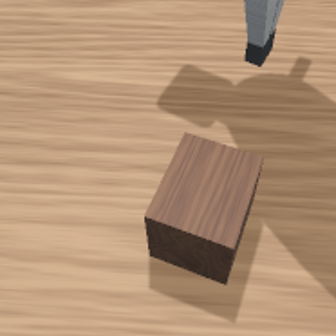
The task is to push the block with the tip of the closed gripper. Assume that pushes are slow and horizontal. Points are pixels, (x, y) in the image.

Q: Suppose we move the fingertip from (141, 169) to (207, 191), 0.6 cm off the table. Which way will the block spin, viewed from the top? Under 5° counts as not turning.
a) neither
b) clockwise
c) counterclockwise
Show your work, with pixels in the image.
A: In the image, it goes mostly right.
The center of mass is at (205, 207). Projected to the push's height, it's at (204, 222).
The push's line passes above the center of mass.
Pushing right, above the center of mass, turns it clockwise.
Answer: b
